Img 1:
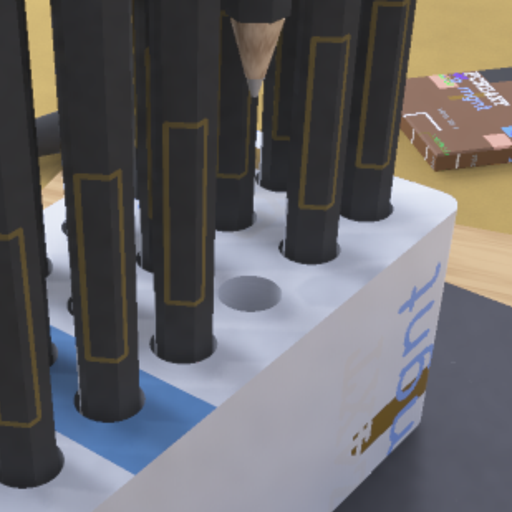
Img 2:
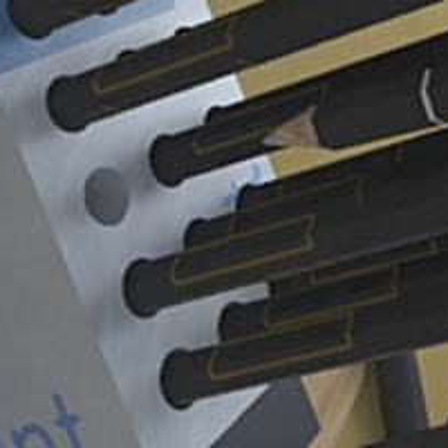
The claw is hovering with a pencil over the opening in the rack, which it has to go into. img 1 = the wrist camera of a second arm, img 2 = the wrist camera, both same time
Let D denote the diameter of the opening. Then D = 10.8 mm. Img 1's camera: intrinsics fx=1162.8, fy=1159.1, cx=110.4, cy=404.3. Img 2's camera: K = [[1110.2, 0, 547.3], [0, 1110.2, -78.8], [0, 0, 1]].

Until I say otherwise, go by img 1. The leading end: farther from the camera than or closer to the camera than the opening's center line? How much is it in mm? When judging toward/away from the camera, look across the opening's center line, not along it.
0.5 mm closer
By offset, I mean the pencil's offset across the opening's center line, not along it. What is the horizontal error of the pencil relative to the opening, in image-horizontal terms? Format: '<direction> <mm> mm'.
left 0.7 mm
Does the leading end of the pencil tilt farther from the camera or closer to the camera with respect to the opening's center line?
closer
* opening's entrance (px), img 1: [249, 293]
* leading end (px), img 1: [254, 95]
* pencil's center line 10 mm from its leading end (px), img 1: [257, 28]
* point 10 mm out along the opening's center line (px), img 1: [252, 242]
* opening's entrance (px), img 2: [107, 196]
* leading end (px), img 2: [264, 141]
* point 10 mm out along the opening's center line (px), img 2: [149, 182]
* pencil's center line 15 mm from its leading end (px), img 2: [341, 121]
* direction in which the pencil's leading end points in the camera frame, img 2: [-0.92, 0.27, 0.29]
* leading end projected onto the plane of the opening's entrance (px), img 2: [106, 191]
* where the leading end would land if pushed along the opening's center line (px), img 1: [245, 295]
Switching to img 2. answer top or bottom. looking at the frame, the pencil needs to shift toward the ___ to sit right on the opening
bottom
